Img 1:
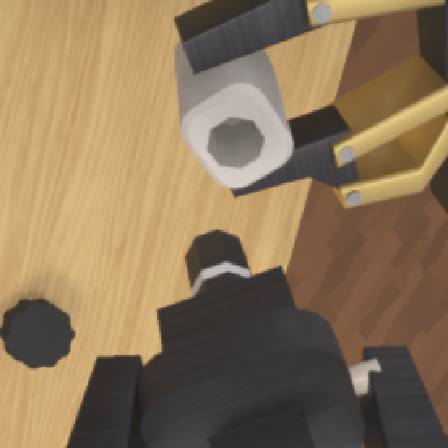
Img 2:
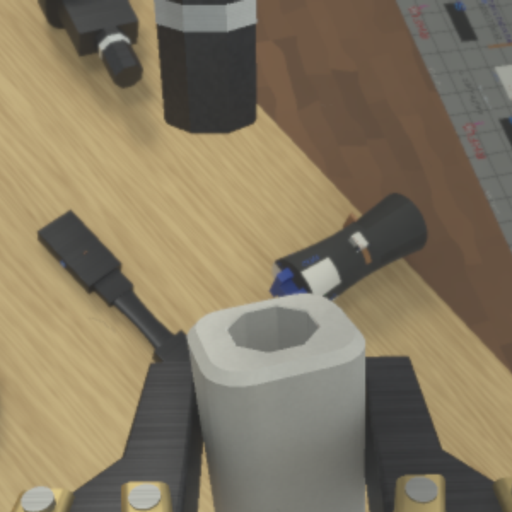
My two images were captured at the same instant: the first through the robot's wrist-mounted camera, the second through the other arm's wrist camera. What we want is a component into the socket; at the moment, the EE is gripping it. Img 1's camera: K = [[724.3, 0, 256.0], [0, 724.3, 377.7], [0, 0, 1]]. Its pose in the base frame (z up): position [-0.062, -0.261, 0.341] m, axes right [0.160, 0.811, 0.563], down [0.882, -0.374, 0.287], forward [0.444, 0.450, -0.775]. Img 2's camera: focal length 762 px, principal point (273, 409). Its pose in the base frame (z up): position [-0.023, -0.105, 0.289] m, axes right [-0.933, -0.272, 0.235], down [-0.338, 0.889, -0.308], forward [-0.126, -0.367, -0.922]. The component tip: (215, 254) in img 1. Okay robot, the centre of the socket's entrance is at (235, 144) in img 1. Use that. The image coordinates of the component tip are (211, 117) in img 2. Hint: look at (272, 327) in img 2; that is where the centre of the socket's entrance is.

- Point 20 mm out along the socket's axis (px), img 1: (243, 192)
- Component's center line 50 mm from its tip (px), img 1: (252, 410)
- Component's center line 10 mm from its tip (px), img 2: (207, 44)
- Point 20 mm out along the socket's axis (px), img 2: (262, 207)
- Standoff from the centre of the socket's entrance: 30.5 mm
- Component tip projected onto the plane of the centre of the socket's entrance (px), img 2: (232, 300)
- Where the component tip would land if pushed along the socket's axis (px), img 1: (206, 177)
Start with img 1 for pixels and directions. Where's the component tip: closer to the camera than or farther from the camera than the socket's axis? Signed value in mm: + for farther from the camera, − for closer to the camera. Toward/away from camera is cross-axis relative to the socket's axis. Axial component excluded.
8.3
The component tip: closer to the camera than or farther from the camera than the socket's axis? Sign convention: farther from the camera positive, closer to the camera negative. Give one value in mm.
8.3
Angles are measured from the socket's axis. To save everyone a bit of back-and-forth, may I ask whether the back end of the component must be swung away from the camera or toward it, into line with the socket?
Away
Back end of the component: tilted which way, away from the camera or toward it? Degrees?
Toward the camera, 5°
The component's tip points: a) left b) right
a
